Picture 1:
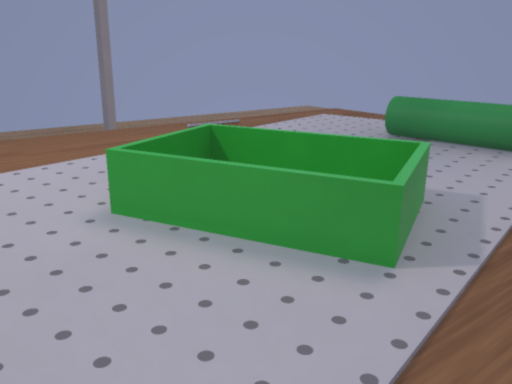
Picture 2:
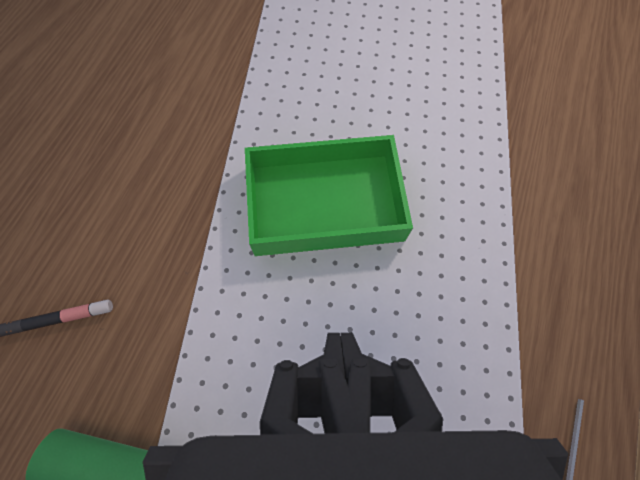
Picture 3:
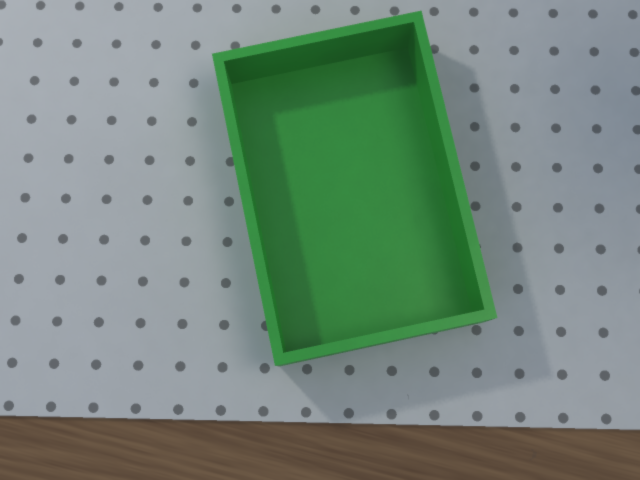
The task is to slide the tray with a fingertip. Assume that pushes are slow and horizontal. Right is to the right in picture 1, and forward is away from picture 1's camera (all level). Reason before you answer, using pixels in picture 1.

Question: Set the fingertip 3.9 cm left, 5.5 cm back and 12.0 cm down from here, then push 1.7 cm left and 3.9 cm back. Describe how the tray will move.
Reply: Center of mass: (275, 186)
Path: (320, 147) to (296, 162)
Looking along the push, its line passes 0.1 cm left of the center of mass.
That leaves almost no lever to turn it.
Answer: It slides along with almost no turn.
